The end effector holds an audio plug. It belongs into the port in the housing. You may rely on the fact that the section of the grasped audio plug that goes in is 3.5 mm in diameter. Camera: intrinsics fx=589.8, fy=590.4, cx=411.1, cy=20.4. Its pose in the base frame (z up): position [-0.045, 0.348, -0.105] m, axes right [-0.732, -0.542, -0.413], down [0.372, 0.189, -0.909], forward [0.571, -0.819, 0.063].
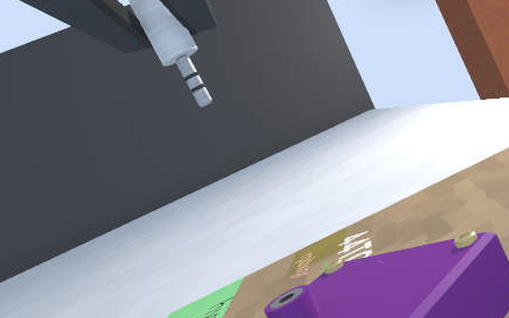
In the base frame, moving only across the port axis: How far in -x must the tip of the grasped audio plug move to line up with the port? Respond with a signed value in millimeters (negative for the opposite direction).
1.8
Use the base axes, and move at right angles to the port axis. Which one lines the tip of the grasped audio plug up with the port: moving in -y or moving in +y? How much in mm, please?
+y, 1.9 mm
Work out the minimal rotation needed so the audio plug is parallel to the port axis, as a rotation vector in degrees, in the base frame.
[4, -4, 0]
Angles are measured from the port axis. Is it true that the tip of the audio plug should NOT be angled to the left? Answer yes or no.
no
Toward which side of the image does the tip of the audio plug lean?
Right
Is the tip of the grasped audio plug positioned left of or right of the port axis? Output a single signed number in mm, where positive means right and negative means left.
0.6
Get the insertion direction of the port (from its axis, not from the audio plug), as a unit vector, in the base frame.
[0.00, 0.00, -1.00]
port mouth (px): (286, 298)
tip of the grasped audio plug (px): (206, 104)
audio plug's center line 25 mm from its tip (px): (160, 19)
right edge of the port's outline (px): (294, 293)
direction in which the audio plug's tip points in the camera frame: [0.50, 0.87, -0.05]
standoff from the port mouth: 51.8 mm
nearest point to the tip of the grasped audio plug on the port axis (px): (204, 104)
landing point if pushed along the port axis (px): (287, 294)
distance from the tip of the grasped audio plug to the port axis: 2.7 mm
